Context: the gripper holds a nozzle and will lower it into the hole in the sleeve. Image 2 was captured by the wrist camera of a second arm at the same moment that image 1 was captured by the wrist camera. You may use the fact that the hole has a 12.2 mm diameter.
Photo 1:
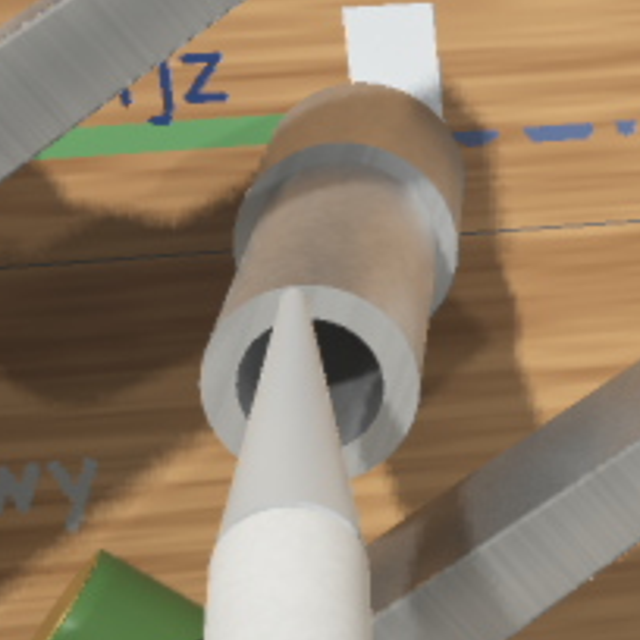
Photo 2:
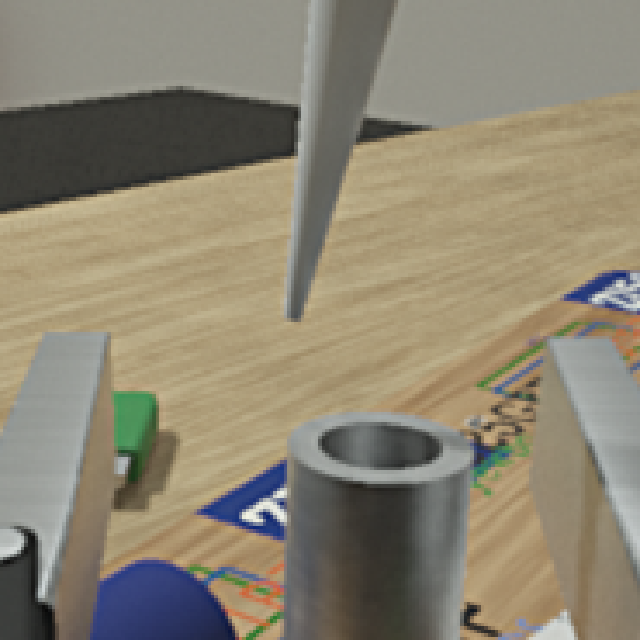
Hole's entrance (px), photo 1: (310, 386)
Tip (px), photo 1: (293, 299)
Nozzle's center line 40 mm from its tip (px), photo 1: (289, 563)
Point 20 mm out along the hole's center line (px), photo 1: (287, 474)
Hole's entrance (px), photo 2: (380, 445)
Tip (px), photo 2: (292, 318)
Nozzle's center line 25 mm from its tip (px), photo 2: (340, 69)
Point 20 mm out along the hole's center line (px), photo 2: (390, 246)
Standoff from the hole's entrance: 10.6 mm
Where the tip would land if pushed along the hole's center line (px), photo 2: (289, 417)
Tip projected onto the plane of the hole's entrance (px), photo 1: (305, 260)
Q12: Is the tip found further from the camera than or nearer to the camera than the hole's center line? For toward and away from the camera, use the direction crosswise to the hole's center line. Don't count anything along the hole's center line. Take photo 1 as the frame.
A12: Nearer
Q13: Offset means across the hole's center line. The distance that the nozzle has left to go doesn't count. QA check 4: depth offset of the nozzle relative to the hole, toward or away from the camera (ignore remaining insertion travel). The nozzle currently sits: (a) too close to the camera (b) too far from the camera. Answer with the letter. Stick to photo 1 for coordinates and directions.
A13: a
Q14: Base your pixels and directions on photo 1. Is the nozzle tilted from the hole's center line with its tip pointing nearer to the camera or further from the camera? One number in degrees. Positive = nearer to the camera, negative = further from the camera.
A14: 6
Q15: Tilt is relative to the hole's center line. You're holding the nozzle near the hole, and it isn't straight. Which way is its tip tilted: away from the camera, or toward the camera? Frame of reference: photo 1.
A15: toward
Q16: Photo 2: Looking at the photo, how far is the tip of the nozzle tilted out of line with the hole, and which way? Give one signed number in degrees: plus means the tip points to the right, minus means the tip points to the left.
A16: -9°
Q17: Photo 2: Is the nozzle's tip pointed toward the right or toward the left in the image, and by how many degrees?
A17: Toward the left, 9°
